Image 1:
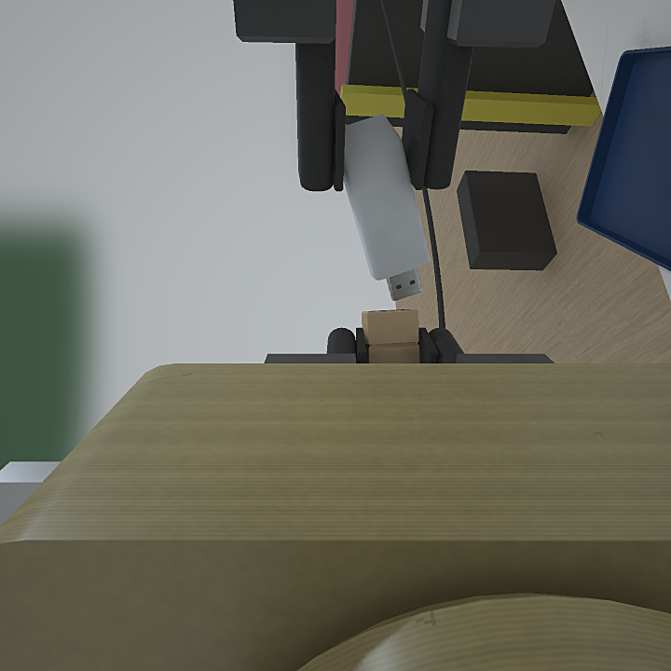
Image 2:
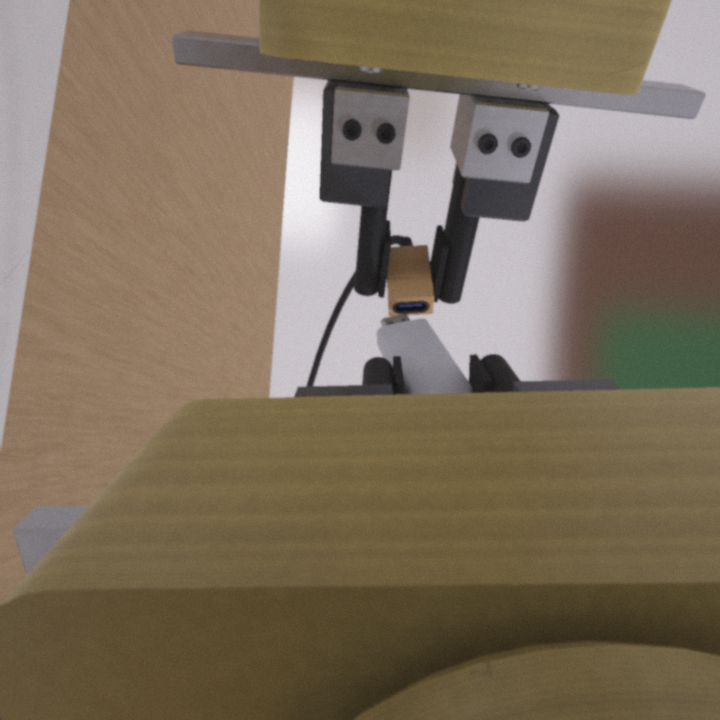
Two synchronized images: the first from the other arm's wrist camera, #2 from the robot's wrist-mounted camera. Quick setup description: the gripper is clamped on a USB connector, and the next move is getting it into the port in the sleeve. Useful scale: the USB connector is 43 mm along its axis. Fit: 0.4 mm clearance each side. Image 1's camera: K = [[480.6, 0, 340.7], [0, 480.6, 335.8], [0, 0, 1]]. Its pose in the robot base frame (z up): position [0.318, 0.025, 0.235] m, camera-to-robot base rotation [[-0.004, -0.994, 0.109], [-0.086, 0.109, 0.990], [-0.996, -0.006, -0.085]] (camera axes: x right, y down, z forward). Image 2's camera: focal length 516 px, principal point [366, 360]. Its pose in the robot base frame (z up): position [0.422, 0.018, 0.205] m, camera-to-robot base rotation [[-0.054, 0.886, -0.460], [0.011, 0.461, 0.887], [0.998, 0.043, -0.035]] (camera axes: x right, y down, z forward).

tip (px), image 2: [393, 318]
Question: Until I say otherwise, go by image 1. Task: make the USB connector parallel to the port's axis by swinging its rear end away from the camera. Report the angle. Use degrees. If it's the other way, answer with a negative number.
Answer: 17
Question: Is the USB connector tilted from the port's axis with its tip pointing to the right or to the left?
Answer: right
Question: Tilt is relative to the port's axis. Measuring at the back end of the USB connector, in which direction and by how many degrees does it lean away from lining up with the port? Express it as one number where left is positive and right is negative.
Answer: +13°
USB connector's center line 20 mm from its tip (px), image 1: [387, 219]
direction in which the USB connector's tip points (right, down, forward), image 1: [0.29, 0.90, 0.33]
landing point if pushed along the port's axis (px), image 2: [393, 310]
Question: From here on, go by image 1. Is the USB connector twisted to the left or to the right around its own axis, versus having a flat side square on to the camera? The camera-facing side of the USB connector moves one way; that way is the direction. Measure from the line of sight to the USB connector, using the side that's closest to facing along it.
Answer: right
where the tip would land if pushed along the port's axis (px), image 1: [407, 309]
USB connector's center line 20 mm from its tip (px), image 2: [417, 359]
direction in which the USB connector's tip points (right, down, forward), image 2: [-0.27, -0.59, 0.76]
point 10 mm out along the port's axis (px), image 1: [387, 270]
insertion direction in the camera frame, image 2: [0.00, -0.79, 0.61]
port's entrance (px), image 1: [389, 310]
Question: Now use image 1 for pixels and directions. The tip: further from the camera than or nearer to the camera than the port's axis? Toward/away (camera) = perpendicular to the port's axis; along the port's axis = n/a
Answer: further
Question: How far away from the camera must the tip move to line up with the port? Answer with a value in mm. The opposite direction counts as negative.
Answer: -2.1
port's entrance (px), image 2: [410, 307]
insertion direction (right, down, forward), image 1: [0.04, 1.00, 0.08]
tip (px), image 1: [407, 295]
